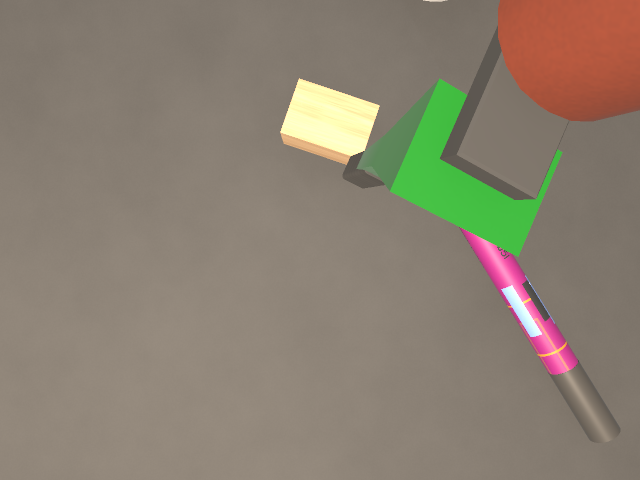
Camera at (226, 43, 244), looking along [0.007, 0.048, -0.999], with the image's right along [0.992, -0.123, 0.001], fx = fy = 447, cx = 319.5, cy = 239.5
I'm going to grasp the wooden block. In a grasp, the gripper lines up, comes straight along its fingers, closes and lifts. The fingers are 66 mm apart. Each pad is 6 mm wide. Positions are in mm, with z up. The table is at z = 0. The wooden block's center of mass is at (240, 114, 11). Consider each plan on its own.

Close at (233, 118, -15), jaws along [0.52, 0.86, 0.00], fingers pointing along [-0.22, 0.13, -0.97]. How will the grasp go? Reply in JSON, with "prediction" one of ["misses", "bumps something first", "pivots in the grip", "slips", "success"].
{"prediction": "bumps something first"}

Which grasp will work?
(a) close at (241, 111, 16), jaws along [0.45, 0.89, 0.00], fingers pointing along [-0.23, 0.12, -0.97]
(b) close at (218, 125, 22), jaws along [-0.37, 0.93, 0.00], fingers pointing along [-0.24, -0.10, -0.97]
(a)

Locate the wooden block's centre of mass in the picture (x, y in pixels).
(329, 125)

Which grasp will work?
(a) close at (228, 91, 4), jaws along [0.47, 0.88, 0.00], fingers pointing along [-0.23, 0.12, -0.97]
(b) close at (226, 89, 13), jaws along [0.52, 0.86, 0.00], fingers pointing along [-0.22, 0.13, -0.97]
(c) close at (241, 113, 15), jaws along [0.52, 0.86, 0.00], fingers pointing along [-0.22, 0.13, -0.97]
(c)

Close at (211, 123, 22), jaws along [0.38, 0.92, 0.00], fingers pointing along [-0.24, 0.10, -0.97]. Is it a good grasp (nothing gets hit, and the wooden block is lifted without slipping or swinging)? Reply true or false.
false

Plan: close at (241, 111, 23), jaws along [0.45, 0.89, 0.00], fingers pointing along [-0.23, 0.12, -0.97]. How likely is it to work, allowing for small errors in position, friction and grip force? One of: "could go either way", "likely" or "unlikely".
could go either way
